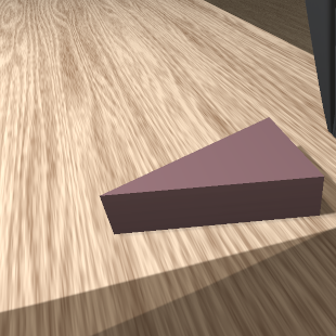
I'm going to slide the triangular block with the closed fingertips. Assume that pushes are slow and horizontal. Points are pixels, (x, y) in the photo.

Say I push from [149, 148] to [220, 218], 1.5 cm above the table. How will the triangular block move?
It slides, and turns counterclockwise by about 55° (seen from above).
